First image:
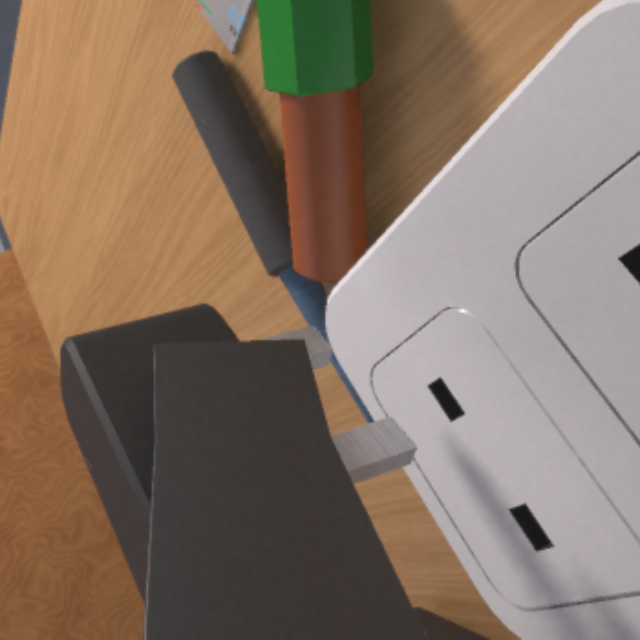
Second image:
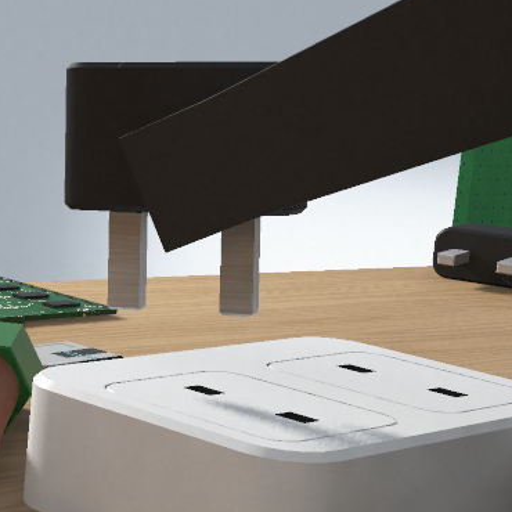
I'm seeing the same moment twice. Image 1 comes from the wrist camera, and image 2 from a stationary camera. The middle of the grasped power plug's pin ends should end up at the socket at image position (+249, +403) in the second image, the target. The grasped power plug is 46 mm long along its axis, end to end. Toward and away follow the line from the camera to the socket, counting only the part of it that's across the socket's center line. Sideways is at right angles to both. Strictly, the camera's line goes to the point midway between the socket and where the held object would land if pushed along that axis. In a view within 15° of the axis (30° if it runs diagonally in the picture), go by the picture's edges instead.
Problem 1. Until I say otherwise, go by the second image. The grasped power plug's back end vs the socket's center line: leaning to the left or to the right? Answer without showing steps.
left
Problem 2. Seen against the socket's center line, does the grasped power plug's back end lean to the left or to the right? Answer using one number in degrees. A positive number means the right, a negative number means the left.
-4.4
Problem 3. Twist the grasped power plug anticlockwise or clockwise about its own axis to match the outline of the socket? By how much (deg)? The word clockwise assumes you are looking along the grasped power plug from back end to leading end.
clockwise, 24.0°
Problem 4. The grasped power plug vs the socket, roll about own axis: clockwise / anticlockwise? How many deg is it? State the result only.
anticlockwise, 24.0°
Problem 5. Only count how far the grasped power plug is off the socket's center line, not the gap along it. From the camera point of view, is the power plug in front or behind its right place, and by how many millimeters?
Behind, 12 mm
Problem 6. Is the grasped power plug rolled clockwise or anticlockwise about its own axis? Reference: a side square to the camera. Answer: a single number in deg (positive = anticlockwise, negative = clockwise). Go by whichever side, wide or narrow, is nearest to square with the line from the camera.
-18.1
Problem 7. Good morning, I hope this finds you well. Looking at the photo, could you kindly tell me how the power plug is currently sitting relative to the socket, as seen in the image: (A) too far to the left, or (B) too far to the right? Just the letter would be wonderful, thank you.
A
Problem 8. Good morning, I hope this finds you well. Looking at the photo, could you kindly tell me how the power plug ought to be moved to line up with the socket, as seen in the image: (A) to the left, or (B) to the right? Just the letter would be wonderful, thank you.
B
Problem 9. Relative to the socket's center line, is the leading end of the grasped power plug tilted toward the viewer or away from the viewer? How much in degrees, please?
toward, 3.9°
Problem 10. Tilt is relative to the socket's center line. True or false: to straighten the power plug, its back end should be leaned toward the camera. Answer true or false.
true
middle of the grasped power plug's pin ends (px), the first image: (360, 388)
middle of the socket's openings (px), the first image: (486, 461)
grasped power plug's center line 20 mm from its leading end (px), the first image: (256, 420)
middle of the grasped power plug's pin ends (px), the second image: (181, 312)
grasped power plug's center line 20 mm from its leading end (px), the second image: (184, 205)
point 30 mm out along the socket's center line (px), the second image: (267, 240)
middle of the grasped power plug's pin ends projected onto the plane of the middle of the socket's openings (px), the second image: (175, 381)
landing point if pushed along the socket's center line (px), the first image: (420, 361)
